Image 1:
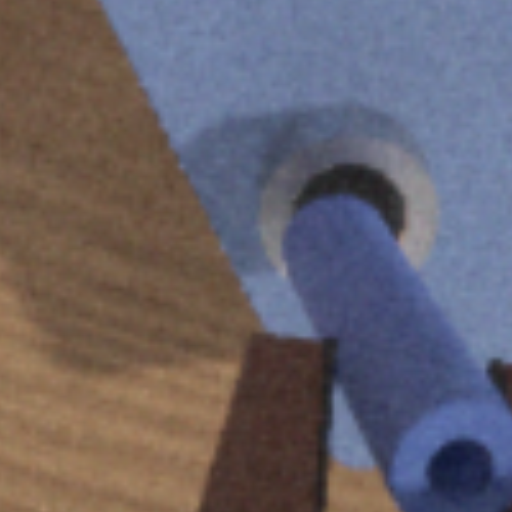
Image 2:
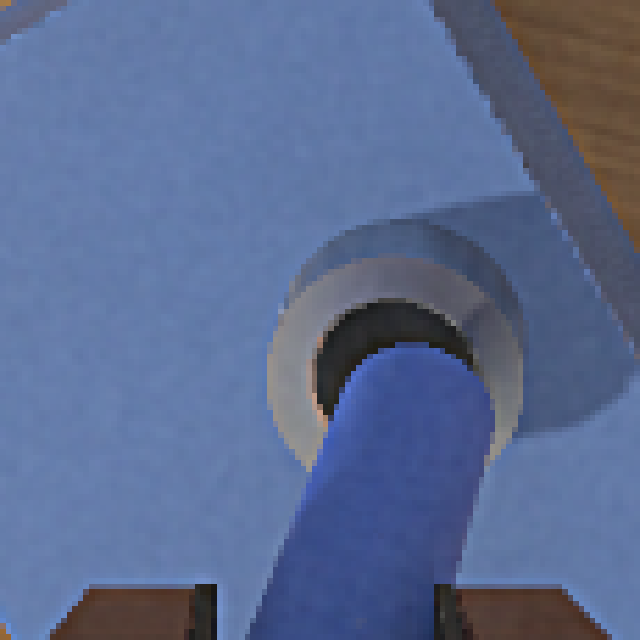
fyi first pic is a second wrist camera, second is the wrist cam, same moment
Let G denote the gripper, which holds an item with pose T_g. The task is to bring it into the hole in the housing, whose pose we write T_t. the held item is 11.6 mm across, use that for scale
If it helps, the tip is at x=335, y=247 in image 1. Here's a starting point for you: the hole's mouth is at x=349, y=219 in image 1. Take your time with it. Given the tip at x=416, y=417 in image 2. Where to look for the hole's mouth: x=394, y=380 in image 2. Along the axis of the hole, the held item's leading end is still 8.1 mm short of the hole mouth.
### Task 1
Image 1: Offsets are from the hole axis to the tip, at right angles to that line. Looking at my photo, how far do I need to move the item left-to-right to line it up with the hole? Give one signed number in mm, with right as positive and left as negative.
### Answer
+2.0 mm

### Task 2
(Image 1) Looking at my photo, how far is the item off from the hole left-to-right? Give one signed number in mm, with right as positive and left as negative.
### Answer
-2.0 mm

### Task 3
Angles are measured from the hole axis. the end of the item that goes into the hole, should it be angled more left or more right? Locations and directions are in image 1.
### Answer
right

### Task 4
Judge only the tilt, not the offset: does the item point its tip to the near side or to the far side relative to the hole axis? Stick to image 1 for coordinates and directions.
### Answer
Far side

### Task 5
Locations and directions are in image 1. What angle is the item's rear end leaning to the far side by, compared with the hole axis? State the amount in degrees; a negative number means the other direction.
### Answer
-4.2

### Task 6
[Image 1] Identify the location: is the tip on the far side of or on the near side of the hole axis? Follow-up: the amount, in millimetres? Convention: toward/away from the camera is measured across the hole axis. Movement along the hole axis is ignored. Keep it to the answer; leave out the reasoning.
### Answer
Near side, 0.5 mm
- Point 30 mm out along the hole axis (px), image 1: x=373, y=342
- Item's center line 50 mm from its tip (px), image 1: x=444, y=442
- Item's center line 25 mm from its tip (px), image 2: x=362, y=585
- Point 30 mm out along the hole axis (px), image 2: x=368, y=532
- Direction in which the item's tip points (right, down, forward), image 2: [0.18, -0.36, 0.92]
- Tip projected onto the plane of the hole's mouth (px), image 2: x=422, y=380
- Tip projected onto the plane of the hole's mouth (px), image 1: x=330, y=218
